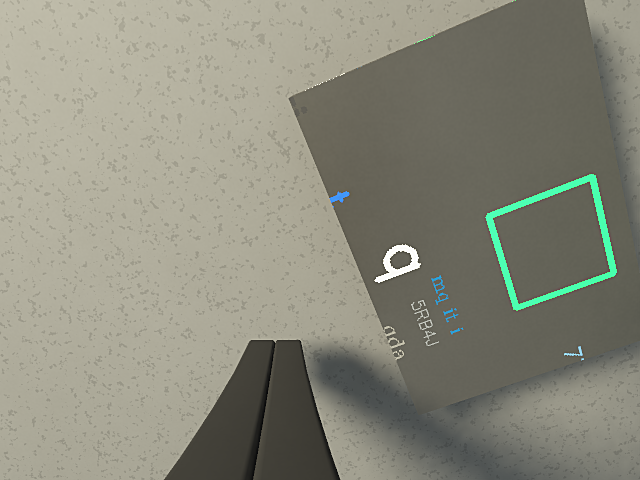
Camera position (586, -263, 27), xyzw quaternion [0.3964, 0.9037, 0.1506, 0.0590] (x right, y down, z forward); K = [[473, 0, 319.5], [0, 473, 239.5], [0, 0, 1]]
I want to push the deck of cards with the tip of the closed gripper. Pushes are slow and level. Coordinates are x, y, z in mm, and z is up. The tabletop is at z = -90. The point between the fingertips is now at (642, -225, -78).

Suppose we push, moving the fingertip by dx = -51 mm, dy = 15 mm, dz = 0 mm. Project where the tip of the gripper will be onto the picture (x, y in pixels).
(463, 256)

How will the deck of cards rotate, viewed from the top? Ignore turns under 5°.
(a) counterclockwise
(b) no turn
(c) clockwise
a
